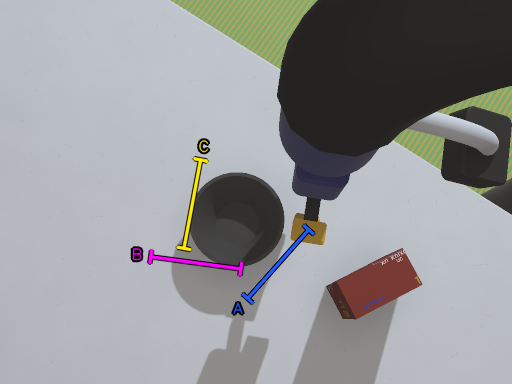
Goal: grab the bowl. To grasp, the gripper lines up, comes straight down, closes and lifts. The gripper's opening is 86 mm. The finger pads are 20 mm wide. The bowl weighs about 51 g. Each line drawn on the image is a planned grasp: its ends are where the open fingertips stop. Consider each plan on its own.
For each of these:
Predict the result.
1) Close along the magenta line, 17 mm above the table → A finger hits the bowl on the way in.
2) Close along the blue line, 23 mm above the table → The fingers miss it, and close on air.
